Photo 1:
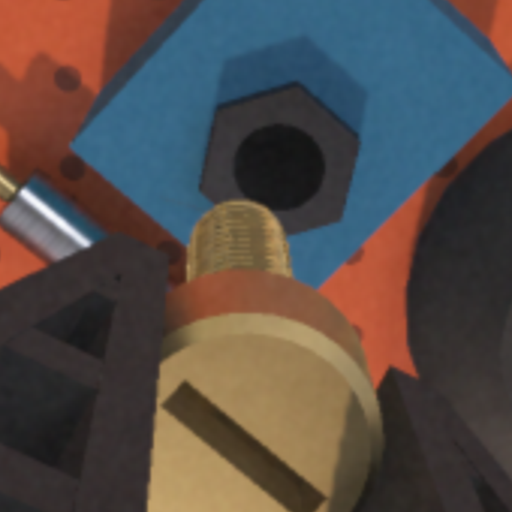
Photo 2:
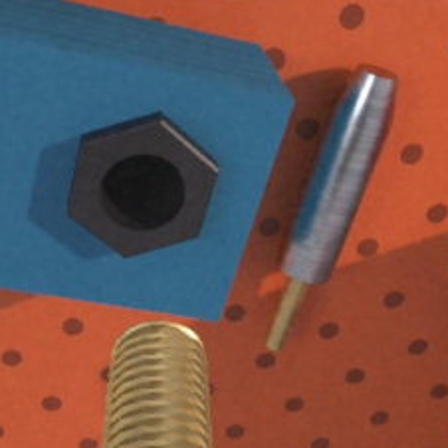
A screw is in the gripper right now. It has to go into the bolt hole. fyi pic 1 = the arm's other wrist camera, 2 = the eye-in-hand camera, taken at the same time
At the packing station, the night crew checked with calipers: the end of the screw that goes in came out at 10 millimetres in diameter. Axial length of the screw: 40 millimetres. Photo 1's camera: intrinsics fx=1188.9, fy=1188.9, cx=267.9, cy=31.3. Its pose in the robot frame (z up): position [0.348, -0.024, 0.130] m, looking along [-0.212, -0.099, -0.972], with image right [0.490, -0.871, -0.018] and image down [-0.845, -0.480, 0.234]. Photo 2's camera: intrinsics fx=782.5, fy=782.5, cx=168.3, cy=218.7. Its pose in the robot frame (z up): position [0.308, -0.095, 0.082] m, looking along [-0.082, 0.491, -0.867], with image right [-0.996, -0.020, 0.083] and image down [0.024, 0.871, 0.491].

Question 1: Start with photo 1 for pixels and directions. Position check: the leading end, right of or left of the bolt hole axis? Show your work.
Leading end at (238, 245), bolt hole at (279, 168)
Gap along the axis ≈ 28.0 mm
Pushed straight in, it lands at (248, 152)
Its miss has a component of 31.8 px left
Scale that way ≈ 8.11 px/mm
Offset = 31.8 / 8.11 = 3.9 mm
Answer: left
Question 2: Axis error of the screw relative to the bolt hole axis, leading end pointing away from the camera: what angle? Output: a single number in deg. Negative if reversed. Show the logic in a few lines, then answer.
If it were straight, the screw would be seen about 24° from end-on
It's seen about 20° from end-on
Its rear end leans 24 - 20 = 4° toward the camera, so its leading end points away from the camera
Answer: 4
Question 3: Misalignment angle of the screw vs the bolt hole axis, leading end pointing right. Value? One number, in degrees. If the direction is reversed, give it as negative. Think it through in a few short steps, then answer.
Leading end at (238, 245)
30 mm back along its center line: (242, 383)
If it were straight, that would be at (221, 407)
The difference has a component of 19.5 px right
At about 13.24 px/mm, that's 19.5 / 13.24 = 1.5 mm
Its rear end leans asin(1.5 / 30) = 3° that way, so its leading end points left
Answer: -3
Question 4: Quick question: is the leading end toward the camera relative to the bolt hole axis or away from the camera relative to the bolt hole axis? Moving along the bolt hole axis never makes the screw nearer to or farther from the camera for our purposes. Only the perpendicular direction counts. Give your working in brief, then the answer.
Photo 1: leading end at (238, 245), bolt hole at (279, 168)
Photo 2: leading end at (158, 355), bolt hole at (142, 193)
Let g be the gap along the axis, d the offset away from photo 1's camera, and s the offset to the right in photo 1
s ≈ -3.9 mm
In photo 1 it looks 7.9 mm out along the axis: 0.34 g + 0.94 d + 0.04 s = 7.9
In photo 2 it looks 16.8 mm out along the axis: 0.47 g - 0.3 d - 0.83 s = 16.8
Solving: g = 27.9 mm, d = -1.5 mm
Answer: toward
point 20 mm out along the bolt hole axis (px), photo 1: (277, 232)
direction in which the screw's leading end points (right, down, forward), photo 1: [-0.04, -0.17, 0.98]
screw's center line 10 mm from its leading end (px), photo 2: (157, 424)
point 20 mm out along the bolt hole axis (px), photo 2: (152, 278)
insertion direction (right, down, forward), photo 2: [-0.08, -0.49, 0.87]
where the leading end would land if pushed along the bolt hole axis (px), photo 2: (143, 221)
